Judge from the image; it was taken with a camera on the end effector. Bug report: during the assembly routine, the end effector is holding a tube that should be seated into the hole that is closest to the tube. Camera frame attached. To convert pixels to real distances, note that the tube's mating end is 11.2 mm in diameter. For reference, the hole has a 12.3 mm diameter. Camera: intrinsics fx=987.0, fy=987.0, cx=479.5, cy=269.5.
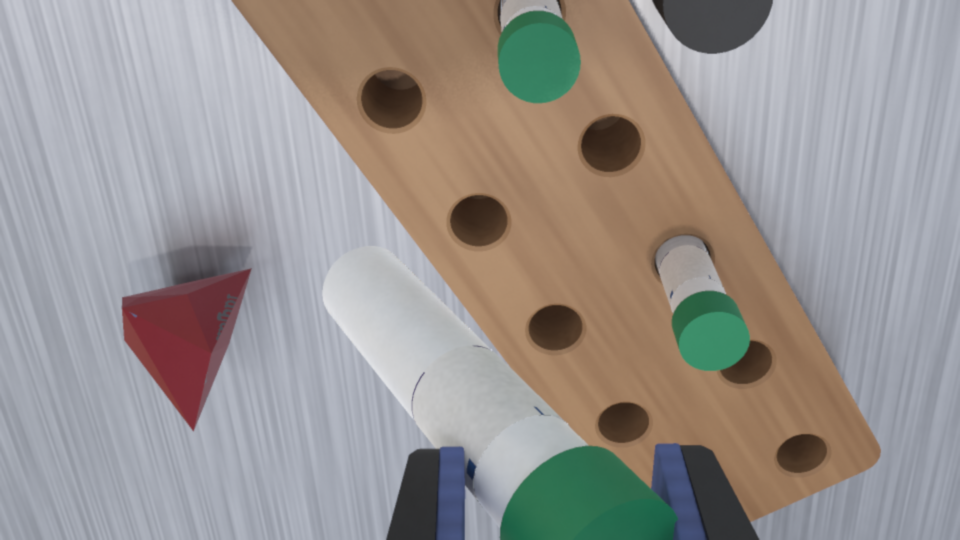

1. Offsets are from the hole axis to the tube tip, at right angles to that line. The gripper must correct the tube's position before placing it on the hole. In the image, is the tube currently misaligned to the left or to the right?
To the right

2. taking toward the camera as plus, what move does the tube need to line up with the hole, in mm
-3.5 mm

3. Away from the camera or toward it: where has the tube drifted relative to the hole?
Toward it

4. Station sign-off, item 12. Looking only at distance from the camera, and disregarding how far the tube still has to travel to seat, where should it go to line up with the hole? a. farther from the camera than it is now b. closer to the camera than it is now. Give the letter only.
a

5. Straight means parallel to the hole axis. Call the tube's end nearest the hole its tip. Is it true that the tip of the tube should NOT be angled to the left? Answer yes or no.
yes

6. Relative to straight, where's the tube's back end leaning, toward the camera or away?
It's leaning toward the camera.

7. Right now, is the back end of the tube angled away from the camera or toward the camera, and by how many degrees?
Toward the camera, 8.4 degrees
